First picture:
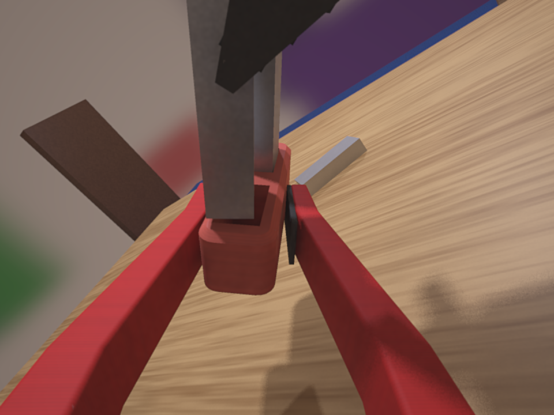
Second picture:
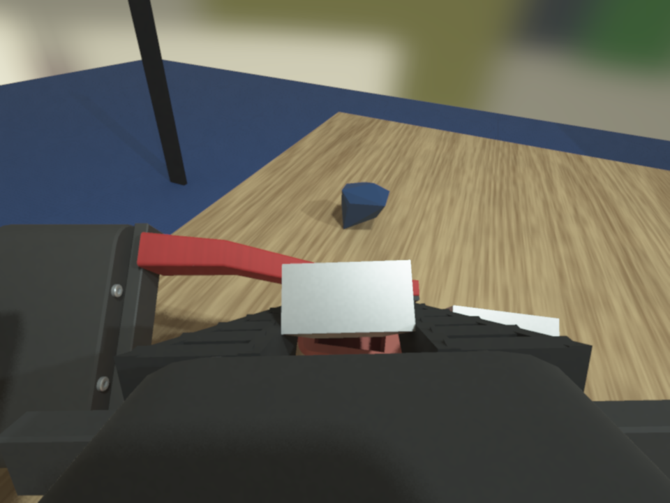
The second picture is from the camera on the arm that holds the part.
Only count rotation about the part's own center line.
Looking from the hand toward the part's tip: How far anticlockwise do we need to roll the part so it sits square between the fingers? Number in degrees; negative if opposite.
0.0
